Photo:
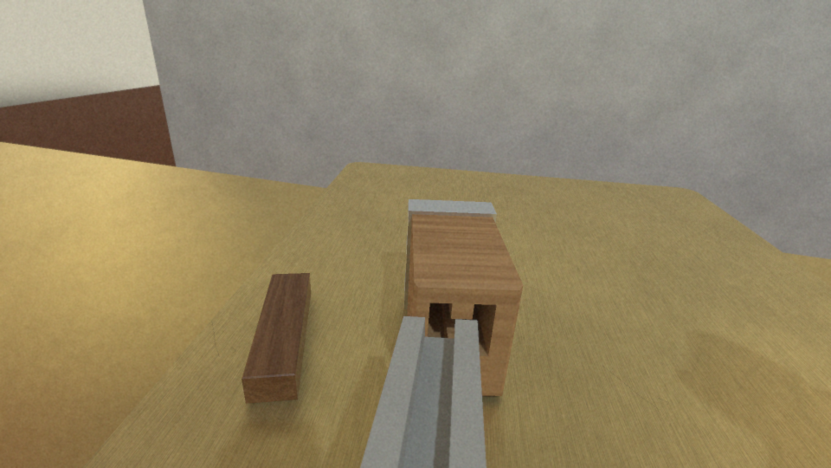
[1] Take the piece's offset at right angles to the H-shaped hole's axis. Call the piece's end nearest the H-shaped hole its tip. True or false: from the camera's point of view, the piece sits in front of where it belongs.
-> True
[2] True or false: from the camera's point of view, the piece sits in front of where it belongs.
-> True
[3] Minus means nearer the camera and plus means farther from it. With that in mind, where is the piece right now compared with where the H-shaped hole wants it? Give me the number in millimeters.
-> -12 mm
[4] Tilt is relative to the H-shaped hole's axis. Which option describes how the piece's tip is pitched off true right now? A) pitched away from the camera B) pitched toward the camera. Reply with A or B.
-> A
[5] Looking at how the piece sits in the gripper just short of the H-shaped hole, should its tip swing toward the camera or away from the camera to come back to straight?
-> Its tip should swing 10° toward the camera.
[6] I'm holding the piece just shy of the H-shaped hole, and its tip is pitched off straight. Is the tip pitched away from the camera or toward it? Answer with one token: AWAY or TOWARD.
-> AWAY
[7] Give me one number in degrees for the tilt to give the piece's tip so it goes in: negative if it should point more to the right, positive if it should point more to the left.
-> +6°
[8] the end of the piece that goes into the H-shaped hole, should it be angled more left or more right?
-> left
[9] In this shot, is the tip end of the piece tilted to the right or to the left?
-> It's tilted to the right.
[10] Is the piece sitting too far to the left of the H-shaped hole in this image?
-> Yes
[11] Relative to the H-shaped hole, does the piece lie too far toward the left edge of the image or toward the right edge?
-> It lies too far toward the left edge.
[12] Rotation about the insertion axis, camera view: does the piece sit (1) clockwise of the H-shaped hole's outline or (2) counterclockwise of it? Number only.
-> 2
